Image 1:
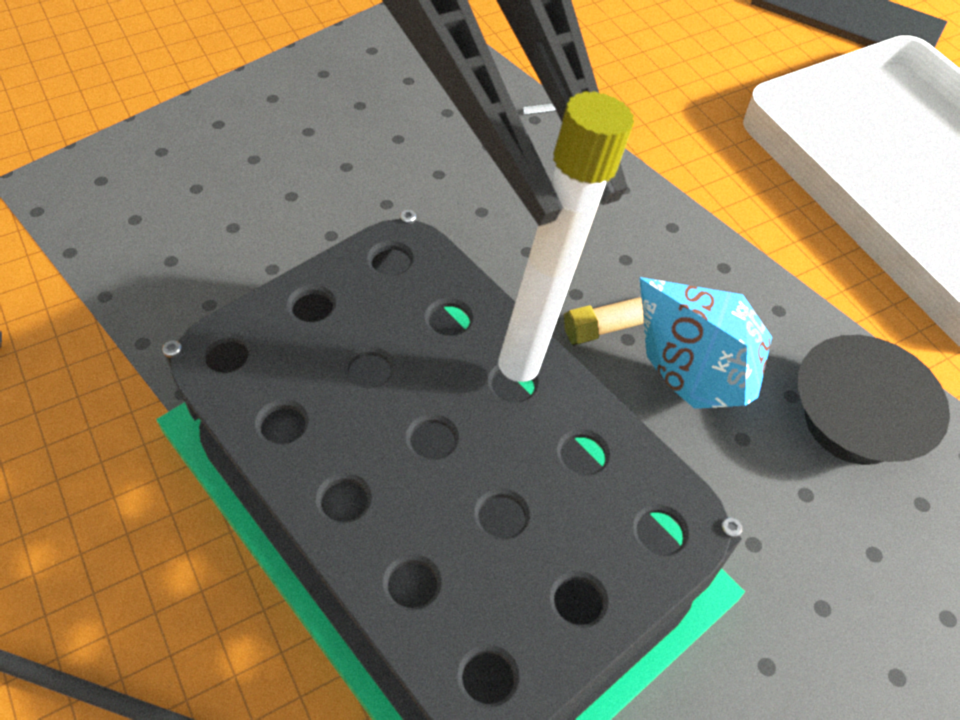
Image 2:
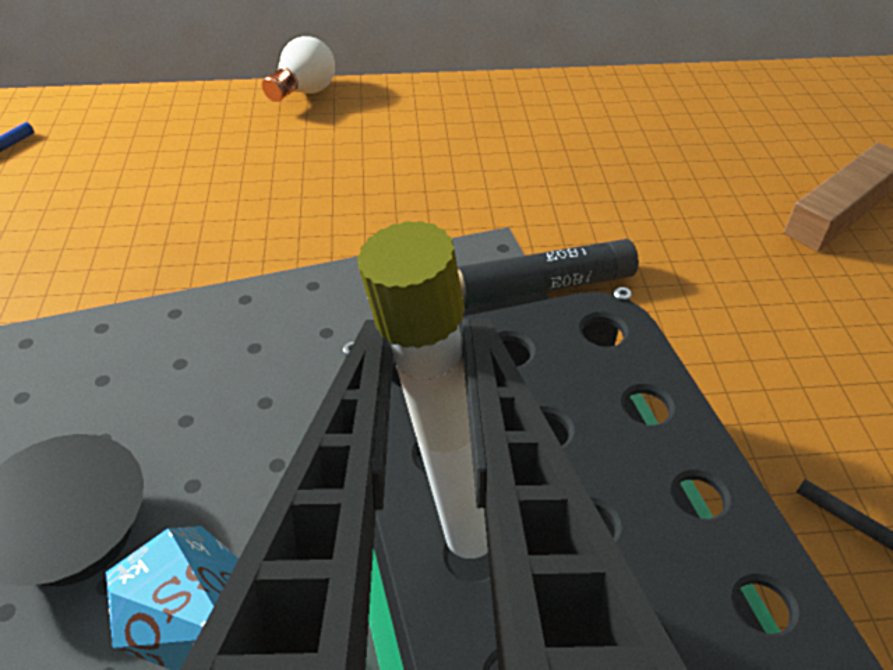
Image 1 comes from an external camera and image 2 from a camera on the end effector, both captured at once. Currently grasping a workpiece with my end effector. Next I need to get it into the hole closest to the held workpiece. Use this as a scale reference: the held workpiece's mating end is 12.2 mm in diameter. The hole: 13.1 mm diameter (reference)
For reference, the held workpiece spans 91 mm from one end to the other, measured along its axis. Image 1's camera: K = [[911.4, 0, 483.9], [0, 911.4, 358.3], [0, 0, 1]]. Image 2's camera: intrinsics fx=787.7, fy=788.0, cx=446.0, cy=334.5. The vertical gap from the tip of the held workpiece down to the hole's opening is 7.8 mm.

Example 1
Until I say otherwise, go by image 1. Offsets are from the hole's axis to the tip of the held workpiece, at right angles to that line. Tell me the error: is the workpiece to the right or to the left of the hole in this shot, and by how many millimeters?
To the right, 0.8 millimeters

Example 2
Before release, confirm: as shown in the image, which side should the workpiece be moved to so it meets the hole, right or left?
Left

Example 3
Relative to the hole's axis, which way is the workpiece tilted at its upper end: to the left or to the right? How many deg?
7 deg right

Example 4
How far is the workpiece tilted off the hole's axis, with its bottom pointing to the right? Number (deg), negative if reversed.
-7

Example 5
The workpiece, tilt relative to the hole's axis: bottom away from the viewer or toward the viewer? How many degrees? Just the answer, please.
5 deg toward

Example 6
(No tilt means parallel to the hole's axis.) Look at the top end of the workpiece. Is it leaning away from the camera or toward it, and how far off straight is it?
Away from the camera, 5 degrees
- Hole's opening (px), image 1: (513, 381)
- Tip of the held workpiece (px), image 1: (518, 366)
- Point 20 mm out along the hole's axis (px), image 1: (518, 342)
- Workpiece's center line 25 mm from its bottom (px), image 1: (536, 311)
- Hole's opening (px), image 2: (474, 553)
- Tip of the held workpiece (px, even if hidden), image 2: (471, 536)
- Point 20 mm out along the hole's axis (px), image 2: (477, 511)
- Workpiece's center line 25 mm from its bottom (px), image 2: (458, 480)
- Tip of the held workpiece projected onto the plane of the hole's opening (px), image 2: (470, 552)
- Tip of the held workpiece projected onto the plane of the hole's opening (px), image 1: (516, 381)
